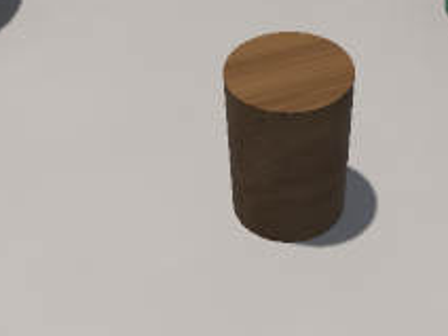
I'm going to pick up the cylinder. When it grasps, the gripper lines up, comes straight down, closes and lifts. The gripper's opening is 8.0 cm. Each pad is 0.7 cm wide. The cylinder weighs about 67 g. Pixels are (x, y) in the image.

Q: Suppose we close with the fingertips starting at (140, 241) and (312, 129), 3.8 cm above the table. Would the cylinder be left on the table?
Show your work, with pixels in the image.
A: Way in: a finger hits the cylinder at (309, 64).
Answer: Yes
